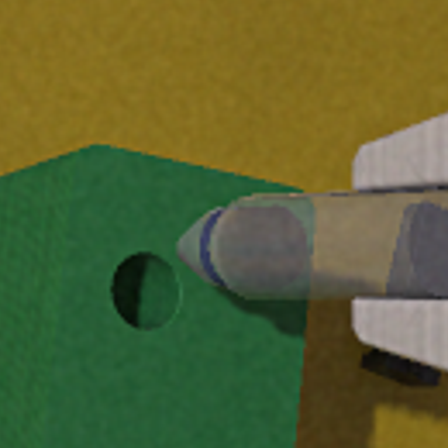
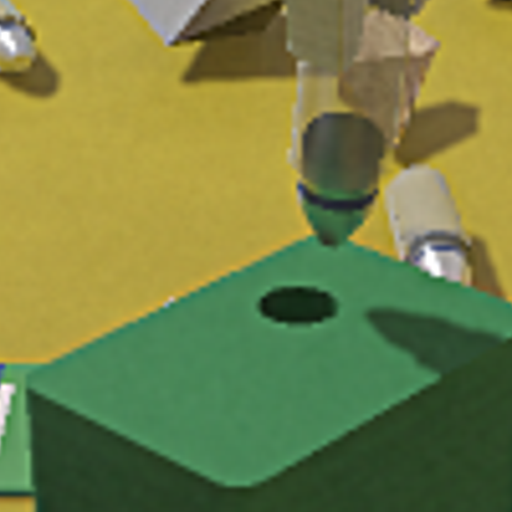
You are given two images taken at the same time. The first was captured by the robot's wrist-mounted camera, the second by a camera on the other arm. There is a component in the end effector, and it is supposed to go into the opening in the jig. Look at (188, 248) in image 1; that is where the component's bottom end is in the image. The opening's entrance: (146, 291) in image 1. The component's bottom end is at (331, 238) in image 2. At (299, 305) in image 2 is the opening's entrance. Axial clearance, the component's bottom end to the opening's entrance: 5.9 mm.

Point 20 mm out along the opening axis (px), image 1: (265, 272)
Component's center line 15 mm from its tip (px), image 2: (348, 102)
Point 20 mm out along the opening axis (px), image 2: (300, 109)
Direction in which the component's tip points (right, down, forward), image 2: [-0.06, 0.75, 0.66]
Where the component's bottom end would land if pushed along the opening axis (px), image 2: (330, 293)
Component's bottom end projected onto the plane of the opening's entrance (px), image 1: (156, 254)

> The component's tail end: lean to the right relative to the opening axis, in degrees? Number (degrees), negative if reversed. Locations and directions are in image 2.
+5

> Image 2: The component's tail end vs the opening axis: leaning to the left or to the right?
Right

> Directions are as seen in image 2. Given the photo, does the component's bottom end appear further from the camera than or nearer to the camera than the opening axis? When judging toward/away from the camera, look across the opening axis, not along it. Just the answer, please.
Further

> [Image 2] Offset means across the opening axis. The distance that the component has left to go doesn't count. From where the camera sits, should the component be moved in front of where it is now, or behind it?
in front

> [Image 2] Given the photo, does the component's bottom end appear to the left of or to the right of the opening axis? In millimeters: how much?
Right, 3.0 mm

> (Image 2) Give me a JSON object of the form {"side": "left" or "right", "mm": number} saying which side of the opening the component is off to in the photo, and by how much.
{"side": "right", "mm": 3.0}

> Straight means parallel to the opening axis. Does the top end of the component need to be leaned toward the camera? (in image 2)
No
